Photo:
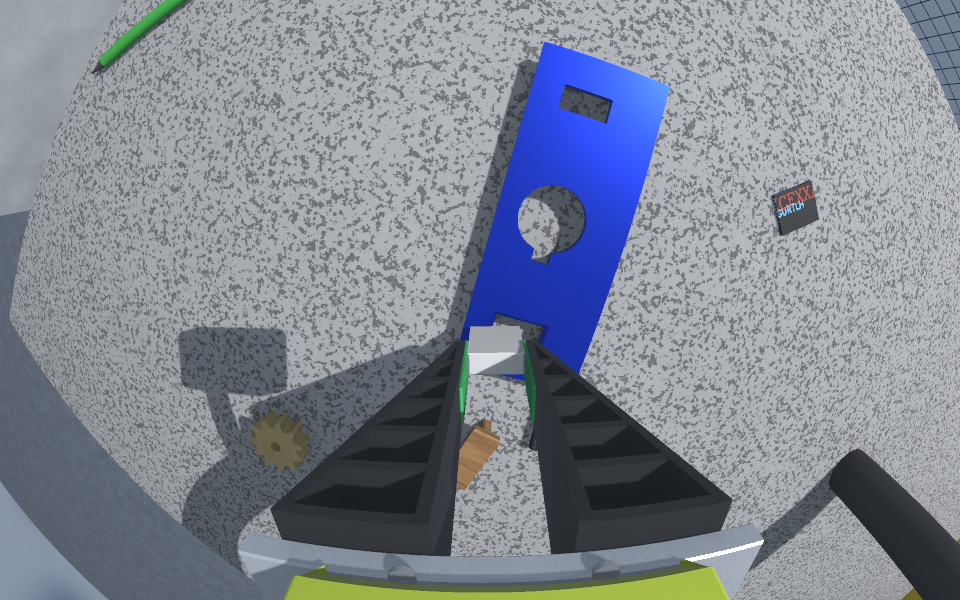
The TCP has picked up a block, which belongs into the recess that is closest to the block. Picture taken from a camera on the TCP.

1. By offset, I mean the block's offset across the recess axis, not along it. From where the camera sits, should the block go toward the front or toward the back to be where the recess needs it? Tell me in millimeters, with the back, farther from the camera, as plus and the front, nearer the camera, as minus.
+1.3 mm
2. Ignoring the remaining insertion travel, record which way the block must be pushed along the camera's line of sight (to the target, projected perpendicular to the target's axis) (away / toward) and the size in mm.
Away, 1.3 mm
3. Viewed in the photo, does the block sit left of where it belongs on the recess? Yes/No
Yes
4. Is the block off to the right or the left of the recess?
It's off to the left.
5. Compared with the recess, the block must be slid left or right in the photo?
Right
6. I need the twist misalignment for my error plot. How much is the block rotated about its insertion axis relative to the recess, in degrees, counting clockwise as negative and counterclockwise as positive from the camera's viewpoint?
17°
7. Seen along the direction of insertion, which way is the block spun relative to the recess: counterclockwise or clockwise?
It's spun counterclockwise.
